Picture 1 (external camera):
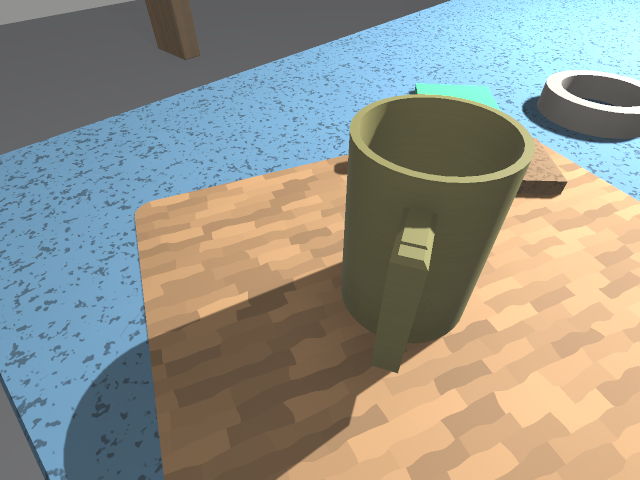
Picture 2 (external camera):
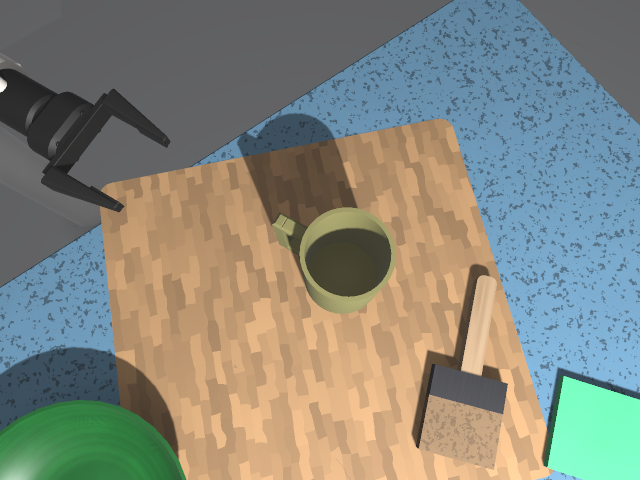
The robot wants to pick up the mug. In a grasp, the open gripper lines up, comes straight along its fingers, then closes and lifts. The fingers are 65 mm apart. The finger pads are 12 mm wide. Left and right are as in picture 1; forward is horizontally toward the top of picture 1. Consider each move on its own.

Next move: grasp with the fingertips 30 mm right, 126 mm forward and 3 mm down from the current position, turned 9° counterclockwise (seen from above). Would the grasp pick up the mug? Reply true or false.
false

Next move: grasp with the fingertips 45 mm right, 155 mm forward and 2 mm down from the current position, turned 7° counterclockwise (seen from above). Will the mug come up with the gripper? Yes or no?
Yes

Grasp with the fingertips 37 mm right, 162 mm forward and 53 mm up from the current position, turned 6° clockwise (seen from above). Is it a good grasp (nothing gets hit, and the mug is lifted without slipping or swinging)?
No.

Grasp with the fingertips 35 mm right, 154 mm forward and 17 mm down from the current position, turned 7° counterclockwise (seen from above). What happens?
It's held firmly, and lifts cleanly.

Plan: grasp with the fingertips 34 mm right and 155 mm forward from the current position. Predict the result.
It's held firmly, and lifts cleanly.

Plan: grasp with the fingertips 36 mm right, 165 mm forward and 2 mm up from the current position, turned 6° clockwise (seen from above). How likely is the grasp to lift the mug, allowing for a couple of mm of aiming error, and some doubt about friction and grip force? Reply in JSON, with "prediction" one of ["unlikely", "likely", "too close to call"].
{"prediction": "likely"}

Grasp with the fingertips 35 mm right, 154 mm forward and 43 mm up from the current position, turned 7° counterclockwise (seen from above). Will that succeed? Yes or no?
Yes
